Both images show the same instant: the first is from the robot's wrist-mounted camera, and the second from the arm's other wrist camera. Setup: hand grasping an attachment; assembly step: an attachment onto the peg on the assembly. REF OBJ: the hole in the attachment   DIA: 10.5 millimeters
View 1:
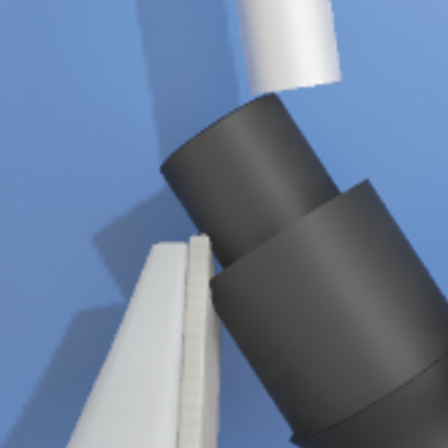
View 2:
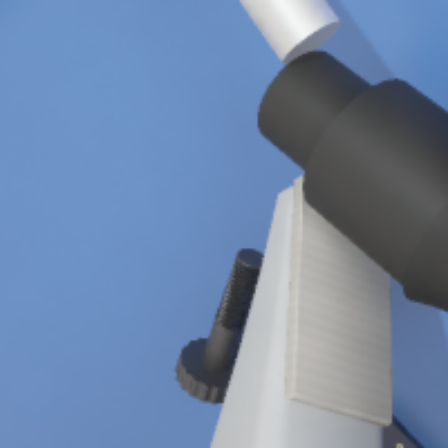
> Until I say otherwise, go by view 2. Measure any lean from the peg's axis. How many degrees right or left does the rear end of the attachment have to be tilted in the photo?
15° left.
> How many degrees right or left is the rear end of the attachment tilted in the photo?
15° right.
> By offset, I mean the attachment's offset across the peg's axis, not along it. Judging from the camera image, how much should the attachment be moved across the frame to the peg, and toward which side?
6 mm toward the right
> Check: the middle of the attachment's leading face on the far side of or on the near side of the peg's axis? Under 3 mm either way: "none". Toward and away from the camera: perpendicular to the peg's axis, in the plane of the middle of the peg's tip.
Far side
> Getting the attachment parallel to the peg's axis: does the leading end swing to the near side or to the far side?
Near side
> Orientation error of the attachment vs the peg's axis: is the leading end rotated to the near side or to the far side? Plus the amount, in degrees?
Far side, 21°
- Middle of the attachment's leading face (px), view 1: (217, 131)
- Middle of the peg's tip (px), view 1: (295, 87)
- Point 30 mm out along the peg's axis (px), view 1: (333, 347)
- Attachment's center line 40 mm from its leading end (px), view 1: (407, 424)
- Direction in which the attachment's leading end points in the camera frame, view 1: [-0.54, -0.84, 0.04]
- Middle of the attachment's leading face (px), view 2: (296, 94)
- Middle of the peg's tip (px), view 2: (311, 43)
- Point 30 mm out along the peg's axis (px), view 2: (431, 213)
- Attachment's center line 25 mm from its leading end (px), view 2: (415, 189)
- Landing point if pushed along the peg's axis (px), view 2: (283, 76)
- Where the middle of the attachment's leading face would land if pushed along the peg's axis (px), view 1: (212, 101)
